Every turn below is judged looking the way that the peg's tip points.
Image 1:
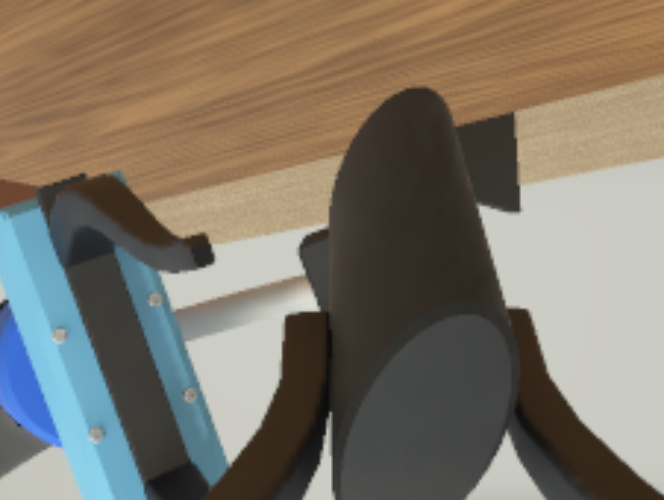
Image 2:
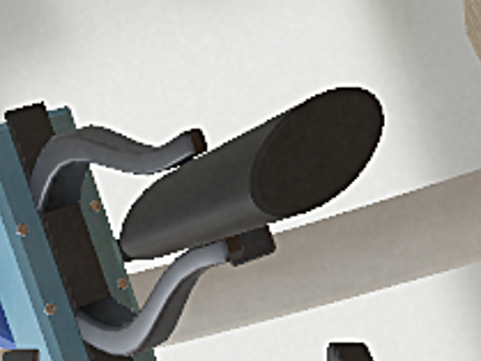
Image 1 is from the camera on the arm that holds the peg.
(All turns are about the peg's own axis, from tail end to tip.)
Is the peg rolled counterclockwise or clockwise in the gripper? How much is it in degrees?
18 deg clockwise
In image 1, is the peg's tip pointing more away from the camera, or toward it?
away
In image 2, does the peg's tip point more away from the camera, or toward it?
toward
